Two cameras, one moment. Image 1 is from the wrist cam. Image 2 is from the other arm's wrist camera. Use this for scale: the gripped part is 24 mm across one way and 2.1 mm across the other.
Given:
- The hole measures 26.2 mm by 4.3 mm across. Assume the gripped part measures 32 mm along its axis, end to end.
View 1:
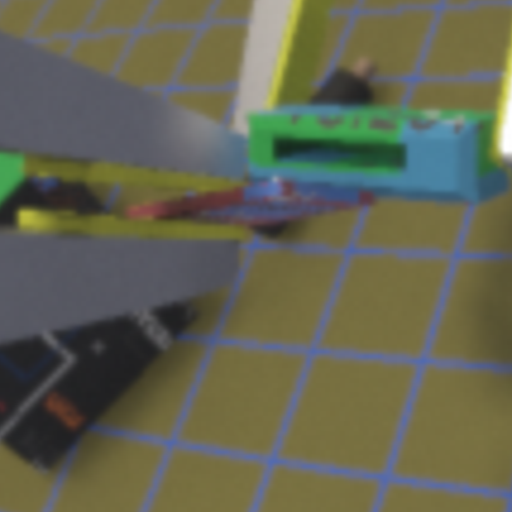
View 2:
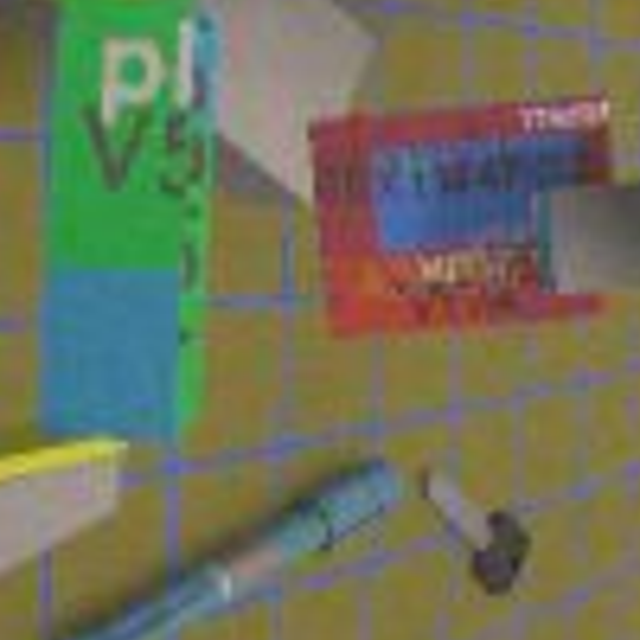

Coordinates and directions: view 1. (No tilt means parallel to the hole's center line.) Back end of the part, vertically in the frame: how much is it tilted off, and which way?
10°, up

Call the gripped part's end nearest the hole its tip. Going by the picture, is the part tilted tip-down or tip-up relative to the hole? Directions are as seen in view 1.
tip-down

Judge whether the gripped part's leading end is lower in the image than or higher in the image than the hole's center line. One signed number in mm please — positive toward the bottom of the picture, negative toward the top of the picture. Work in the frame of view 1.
7

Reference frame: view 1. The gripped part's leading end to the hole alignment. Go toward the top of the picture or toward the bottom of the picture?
up

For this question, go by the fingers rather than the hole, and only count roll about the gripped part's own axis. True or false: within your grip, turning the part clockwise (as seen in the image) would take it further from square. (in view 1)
False

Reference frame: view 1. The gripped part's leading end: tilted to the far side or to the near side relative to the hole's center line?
far side

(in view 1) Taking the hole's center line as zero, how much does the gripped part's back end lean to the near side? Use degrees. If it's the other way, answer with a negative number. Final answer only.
12

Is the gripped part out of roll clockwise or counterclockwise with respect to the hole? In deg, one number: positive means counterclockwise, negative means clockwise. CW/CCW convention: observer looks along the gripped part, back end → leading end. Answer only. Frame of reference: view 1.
13

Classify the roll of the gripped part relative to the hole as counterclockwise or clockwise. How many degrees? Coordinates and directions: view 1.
counterclockwise, 13 deg
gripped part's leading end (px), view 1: [304, 210]
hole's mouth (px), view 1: [337, 152]
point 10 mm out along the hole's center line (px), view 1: [304, 161]
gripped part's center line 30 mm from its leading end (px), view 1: [209, 202]
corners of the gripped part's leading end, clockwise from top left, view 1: [237, 215], [374, 191], [376, 205], [239, 228]
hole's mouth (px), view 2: [204, 240]
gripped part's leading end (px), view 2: [319, 231]
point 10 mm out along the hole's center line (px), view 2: [301, 245]
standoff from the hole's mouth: 13 mm
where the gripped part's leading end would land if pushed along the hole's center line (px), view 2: [201, 225]
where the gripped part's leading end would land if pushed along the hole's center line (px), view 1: [347, 196]

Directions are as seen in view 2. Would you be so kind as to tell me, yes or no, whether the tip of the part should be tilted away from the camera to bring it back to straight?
No

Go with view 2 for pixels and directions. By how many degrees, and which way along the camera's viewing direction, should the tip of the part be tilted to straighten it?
14° toward the camera
